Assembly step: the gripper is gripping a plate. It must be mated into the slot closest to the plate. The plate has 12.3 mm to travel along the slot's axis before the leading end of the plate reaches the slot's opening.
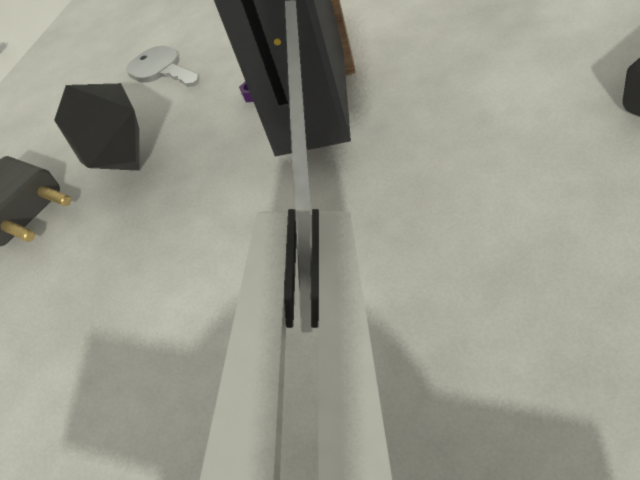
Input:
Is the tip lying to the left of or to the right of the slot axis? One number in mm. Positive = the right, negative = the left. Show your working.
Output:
Tip at [293, 72], slot at [262, 44]
Gap along the axis ≈ 12.3 mm
Pushed straight in, it lands at [293, 48]
Its miss has a component of 31.1 px to the right
Scale that way ≈ 3.39 px/mm
Offset = 31.1 / 3.39 = 9.2 mm
=> 9.2
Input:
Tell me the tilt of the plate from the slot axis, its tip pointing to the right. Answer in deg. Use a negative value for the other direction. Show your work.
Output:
Tip at [293, 72]
50 mm back along its center line: [300, 202]
If it were straight, that would be at [291, 195]
The difference has a component of 10.2 px to the right
At about 4.3 px/mm, that's 10.2 / 4.3 = 2.4 mm
Its tail end leans asin(2.4 / 50) = 3° that way, so its tip points to the left
=> -3
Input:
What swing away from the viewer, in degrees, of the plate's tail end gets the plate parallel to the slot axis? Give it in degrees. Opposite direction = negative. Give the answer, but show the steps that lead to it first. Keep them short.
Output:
If it were straight, the plate would be seen about 33° from end-on
It's seen about 36° from end-on
Its tail end leans 36 - 33 = 3° away from the viewer, so its tip points toward the viewer
=> -3
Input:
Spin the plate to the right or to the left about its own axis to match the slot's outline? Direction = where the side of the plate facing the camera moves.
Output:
Left
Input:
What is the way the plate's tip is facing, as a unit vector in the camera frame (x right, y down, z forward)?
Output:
[-0.06, -0.78, 0.63]
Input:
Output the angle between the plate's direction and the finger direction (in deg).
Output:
6 degrees
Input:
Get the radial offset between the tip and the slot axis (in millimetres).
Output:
9.2 mm
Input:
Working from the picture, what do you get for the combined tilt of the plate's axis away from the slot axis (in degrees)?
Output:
4 degrees
